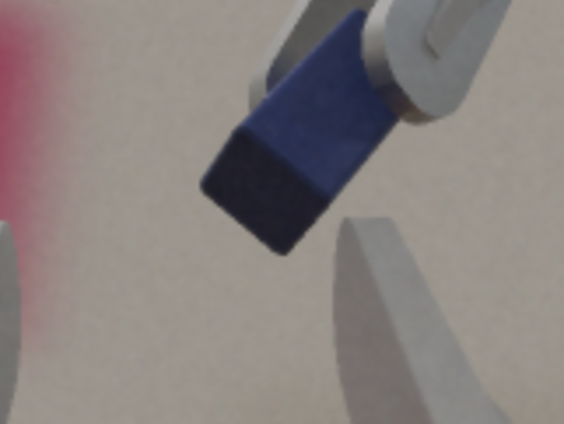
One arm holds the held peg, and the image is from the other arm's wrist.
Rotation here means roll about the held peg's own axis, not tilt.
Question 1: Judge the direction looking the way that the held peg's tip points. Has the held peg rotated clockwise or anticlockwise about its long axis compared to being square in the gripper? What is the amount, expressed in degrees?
Clockwise, 24 degrees
